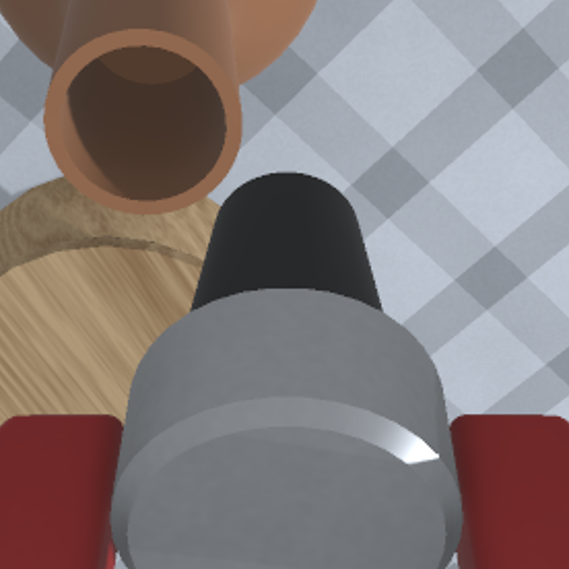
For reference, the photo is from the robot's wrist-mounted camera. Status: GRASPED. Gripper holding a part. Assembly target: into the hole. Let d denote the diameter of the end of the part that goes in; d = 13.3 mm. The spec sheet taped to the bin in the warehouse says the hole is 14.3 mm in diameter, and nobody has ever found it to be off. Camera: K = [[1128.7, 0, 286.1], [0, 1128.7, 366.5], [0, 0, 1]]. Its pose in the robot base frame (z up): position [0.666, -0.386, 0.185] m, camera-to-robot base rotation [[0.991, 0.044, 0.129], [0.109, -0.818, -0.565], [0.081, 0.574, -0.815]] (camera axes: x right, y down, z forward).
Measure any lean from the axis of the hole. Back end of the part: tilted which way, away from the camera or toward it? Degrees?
Away from the camera, 4°
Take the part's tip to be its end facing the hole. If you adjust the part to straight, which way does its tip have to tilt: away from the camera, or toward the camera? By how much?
Away from the camera, 4 degrees
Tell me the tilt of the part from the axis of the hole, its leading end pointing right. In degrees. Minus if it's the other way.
+5
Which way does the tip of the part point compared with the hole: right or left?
Right
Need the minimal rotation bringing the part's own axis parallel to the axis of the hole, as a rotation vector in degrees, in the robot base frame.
[-5, 4, 0]
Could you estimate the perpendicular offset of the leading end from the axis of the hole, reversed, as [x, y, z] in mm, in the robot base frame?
[-10.7, -1.0, 0.0]
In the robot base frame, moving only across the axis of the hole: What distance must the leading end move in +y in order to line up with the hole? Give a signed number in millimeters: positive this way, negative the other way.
-1.0
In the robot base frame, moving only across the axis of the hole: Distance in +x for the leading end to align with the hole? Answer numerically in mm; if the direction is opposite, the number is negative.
-10.7
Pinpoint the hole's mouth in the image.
(144, 126)
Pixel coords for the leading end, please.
(286, 236)
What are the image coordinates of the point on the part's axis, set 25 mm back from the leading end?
(286, 482)
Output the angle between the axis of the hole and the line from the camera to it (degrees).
23 degrees
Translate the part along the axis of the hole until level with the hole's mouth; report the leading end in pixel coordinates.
(267, 124)
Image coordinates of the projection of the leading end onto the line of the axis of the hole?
(137, 239)
